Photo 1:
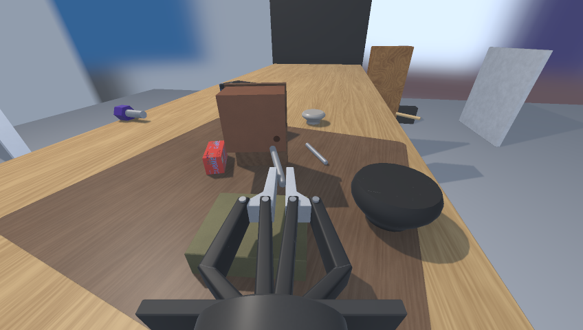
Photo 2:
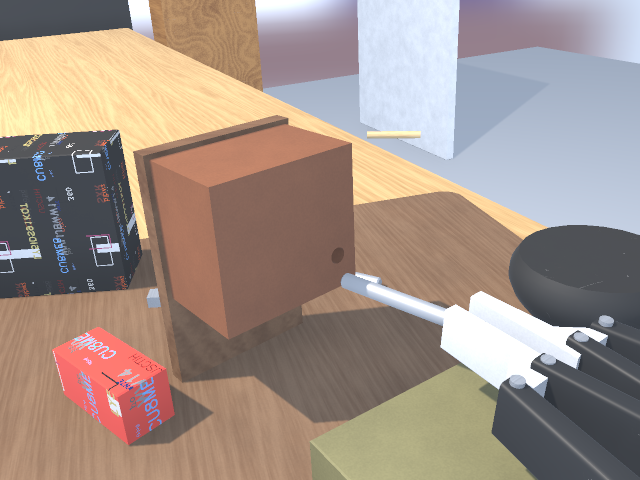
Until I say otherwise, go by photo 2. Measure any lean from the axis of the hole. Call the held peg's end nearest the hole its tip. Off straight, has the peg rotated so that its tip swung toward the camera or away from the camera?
Toward the camera
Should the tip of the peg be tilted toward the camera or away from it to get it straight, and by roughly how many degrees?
Away from the camera, 9°
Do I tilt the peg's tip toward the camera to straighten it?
No.
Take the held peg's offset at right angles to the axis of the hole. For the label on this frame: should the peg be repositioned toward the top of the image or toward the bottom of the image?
Top
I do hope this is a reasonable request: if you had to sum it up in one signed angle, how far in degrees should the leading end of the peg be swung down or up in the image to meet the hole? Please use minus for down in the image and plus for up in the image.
+5°
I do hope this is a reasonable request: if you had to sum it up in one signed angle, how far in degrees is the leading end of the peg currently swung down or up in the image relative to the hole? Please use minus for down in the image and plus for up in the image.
-5°
